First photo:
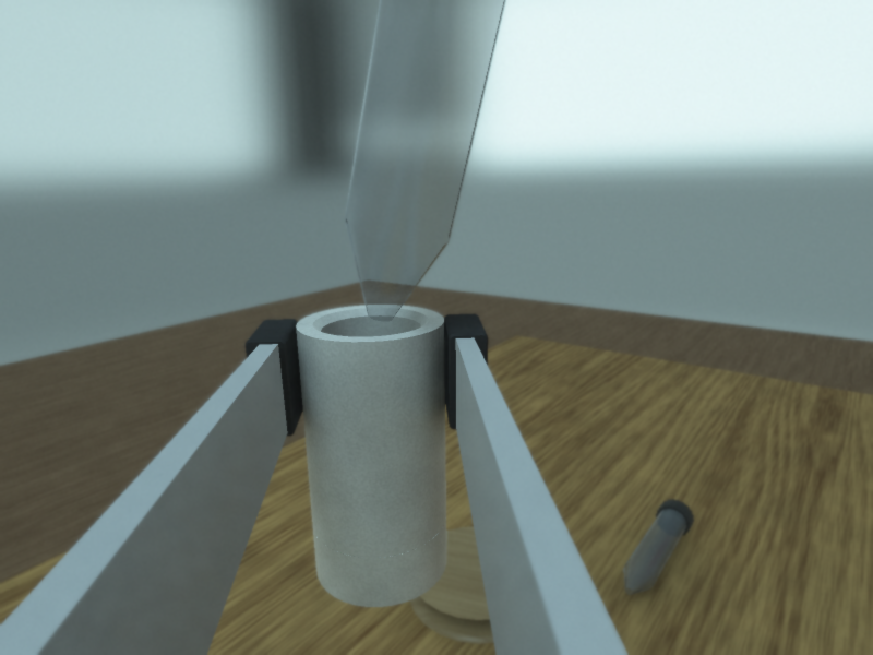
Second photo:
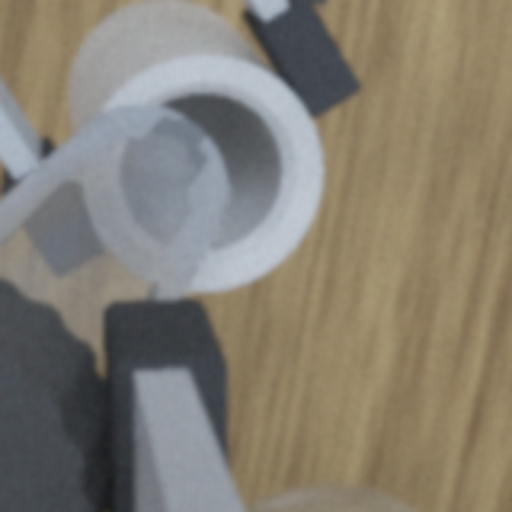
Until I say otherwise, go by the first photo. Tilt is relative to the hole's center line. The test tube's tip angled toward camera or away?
away
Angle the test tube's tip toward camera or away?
toward
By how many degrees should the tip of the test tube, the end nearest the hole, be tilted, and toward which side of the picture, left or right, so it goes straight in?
13° to the right
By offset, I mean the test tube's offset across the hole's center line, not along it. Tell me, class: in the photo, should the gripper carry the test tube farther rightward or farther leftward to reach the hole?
It should carry it farther leftward.
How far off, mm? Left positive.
-2 mm
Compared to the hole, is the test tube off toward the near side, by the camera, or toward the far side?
Toward the near side, 7 mm.
